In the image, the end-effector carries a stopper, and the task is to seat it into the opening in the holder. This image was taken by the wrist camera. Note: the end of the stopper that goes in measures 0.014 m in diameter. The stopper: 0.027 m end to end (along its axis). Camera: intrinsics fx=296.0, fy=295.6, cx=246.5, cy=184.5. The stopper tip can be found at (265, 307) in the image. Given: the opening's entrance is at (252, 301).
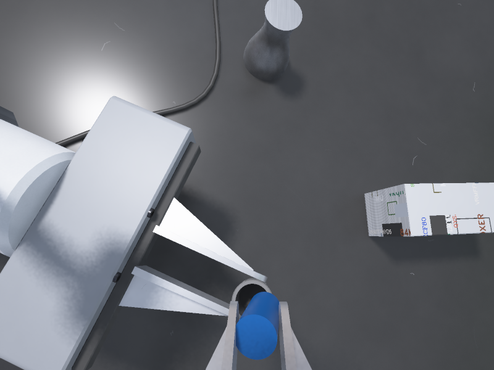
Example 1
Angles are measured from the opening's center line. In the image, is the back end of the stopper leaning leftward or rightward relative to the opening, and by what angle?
Leftward, 8°

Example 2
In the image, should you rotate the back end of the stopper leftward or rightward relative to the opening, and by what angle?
Rightward, 8°

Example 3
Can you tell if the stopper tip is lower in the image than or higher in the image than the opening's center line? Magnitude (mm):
2.0 mm lower

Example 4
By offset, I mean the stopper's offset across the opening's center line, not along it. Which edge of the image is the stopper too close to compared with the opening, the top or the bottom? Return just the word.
bottom

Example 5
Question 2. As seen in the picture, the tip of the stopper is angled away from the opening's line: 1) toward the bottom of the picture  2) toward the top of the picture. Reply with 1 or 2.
2

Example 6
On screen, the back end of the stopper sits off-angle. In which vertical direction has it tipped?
Down

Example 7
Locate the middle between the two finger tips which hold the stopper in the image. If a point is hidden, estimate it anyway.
(258, 307)

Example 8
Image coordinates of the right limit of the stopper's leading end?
(280, 308)

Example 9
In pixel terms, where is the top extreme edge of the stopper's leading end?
(264, 291)

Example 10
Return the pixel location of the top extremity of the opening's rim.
(252, 283)

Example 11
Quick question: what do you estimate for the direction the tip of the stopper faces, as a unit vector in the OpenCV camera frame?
[0.18, 0.04, 0.98]

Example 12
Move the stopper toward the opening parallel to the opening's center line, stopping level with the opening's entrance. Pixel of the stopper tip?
(264, 306)

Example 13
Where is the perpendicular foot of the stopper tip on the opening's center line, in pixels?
(252, 302)
